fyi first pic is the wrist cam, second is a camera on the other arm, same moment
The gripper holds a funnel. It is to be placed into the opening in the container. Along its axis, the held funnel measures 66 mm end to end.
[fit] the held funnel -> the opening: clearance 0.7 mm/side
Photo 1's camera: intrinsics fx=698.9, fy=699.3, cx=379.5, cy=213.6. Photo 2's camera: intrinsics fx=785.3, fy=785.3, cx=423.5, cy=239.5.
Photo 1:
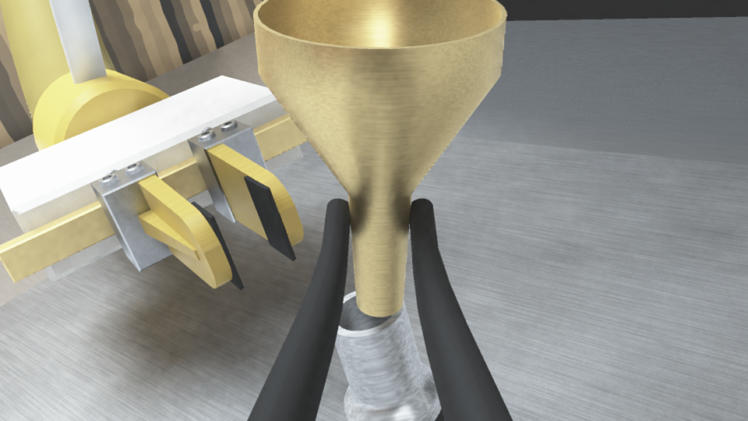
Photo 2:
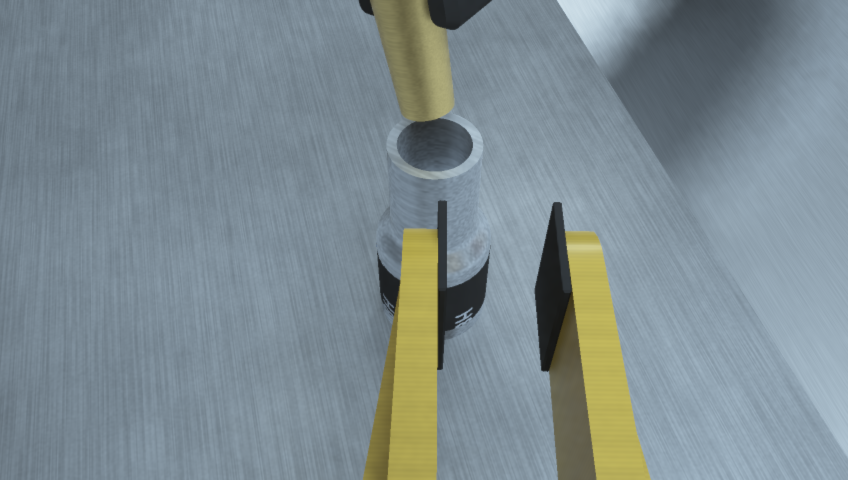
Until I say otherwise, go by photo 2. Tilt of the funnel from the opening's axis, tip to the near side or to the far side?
Near side

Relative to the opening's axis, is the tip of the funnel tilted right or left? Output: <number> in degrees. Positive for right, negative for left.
10

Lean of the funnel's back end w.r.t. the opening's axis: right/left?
Left

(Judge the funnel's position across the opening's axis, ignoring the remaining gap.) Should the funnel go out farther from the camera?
No

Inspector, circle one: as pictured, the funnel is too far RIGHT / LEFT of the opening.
Left

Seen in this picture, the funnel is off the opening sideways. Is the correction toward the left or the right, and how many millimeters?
Toward the right, 1.5 mm
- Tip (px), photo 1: (380, 301)
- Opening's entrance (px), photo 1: (365, 310)
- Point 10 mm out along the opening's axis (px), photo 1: (355, 276)
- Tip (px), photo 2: (427, 105)
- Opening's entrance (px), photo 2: (434, 143)
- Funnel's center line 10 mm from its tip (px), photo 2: (418, 59)
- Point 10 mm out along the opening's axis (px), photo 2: (435, 104)
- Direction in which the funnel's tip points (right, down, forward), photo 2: [0.17, 0.74, 0.65]
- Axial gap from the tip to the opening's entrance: 4.4 mm
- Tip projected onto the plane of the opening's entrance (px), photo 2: (427, 123)
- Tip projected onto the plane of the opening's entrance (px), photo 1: (384, 317)
